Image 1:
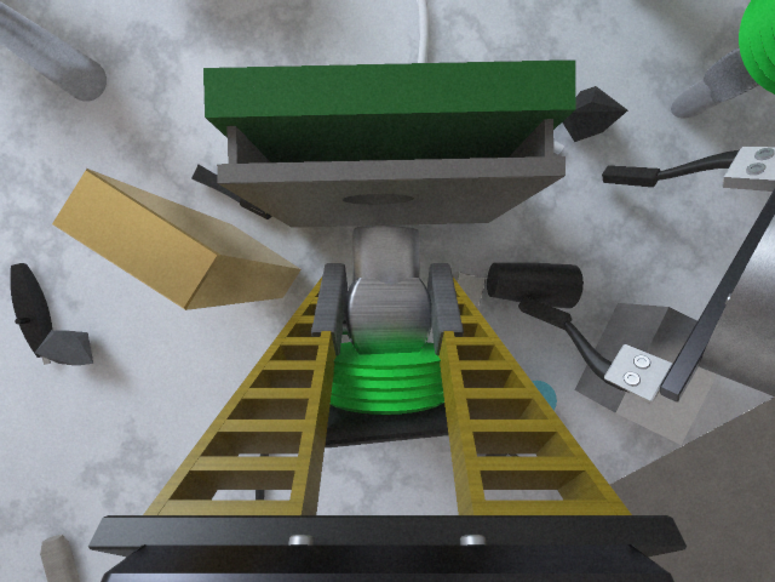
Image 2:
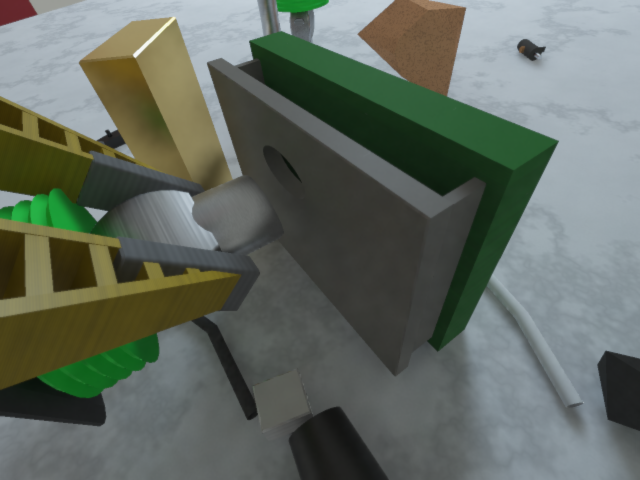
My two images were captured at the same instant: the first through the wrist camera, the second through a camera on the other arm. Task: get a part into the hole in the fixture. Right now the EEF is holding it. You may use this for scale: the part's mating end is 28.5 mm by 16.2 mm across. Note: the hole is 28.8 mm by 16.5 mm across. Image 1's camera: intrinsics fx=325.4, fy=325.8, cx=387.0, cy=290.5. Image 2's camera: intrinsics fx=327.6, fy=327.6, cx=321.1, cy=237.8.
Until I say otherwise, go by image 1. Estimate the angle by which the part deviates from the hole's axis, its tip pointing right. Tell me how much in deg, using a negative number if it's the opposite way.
1

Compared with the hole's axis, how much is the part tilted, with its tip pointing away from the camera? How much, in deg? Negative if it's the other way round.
1

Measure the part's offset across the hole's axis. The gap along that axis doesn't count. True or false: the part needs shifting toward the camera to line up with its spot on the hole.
True

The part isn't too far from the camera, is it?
Yes, it is.

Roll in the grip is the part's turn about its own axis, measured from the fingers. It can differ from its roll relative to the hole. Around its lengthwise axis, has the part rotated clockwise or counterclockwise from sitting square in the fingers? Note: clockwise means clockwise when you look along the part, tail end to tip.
Clockwise

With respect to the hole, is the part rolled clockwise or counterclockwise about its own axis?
Clockwise
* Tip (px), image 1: (386, 229)
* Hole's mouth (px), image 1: (378, 199)
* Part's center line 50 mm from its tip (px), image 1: (386, 347)
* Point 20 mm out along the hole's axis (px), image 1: (379, 249)
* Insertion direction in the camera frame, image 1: [-0.02, -1.00, -0.02]
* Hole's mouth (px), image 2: (282, 171)
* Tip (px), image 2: (264, 204)
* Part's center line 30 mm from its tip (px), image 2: (180, 243)
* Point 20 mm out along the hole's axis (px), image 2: (230, 196)
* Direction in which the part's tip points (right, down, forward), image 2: [0.83, -0.45, 0.33]
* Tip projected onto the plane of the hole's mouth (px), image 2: (290, 191)
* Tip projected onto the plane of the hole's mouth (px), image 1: (386, 203)
